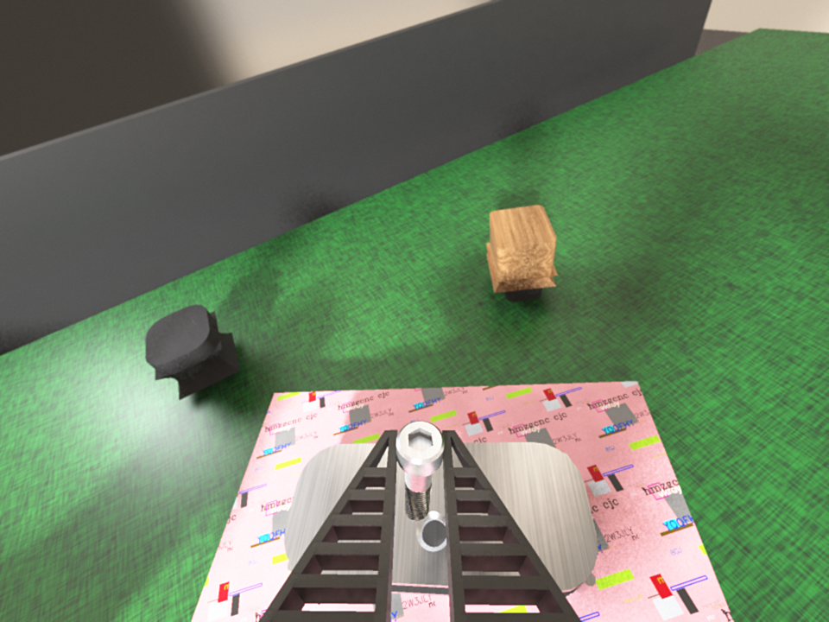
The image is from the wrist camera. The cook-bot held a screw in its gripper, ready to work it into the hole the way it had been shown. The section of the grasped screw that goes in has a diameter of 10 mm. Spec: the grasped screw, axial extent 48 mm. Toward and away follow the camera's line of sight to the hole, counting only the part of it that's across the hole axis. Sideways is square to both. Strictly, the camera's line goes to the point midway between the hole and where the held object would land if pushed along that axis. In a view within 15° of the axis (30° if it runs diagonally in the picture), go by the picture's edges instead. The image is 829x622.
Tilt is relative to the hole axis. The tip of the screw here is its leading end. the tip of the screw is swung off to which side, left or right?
left
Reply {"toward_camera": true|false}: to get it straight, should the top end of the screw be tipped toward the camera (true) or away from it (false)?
{"toward_camera": true}
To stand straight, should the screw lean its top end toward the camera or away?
toward
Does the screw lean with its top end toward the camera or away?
away
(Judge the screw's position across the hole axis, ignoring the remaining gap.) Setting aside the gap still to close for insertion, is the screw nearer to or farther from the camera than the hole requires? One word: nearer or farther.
farther
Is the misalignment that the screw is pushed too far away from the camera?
Yes
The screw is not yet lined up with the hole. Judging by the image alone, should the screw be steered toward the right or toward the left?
Toward the right
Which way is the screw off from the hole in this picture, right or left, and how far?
Left, 2 mm
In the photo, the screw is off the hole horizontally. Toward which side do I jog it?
The right side
